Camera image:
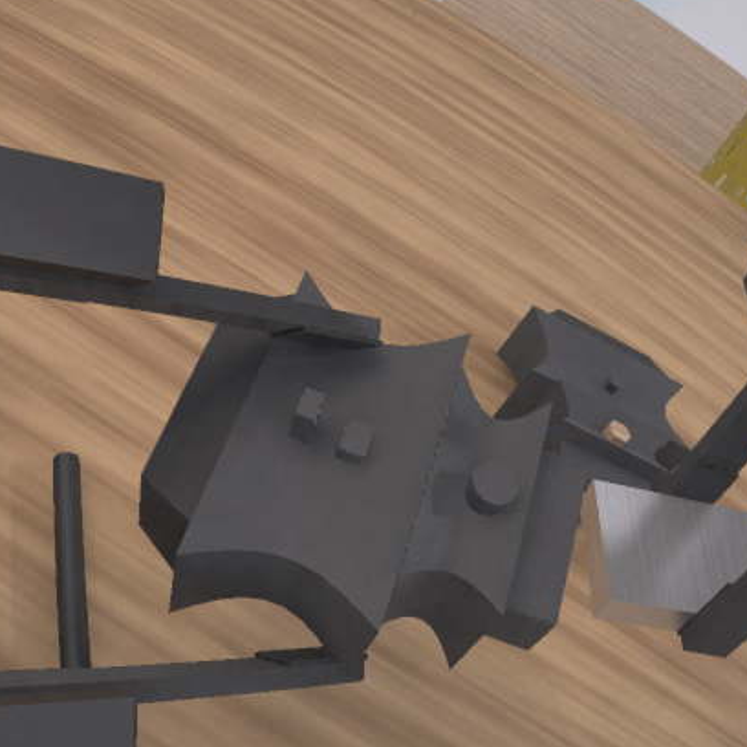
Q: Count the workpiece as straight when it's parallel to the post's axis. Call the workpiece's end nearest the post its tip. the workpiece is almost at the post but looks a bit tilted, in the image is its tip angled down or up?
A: its tip is angled down.
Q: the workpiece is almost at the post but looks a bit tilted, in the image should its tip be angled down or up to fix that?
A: its tip should be angled up.
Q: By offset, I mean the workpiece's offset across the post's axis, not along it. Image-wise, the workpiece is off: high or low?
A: Low
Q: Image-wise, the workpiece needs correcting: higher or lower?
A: Higher
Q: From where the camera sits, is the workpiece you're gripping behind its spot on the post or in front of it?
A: In front
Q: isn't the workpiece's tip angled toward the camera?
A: yes
